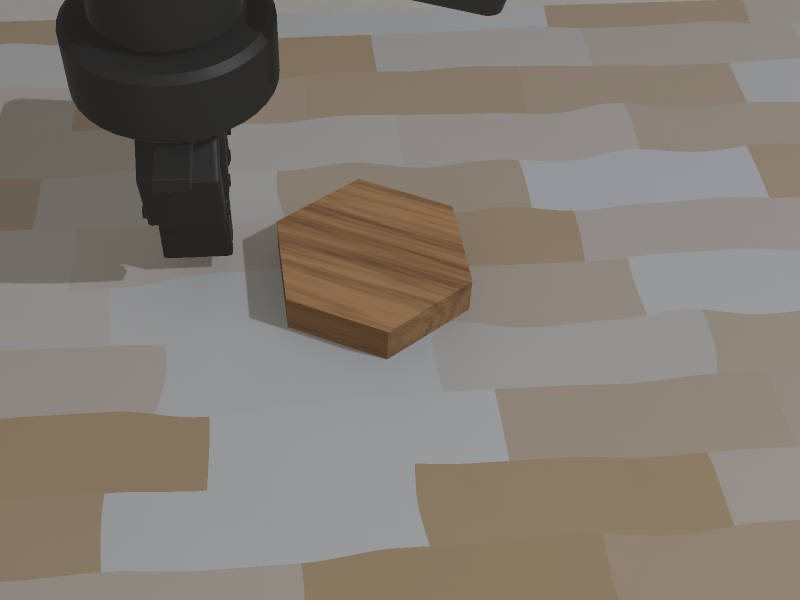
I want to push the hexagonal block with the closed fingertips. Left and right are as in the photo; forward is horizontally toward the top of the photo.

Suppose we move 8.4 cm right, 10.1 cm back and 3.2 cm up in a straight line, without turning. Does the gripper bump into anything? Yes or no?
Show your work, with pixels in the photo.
Path of the gripper's tip: [198, 244] to [417, 412]
Height above the table: 1.0 cm to 4.1 cm
Nothing is in the way.
Answer: No
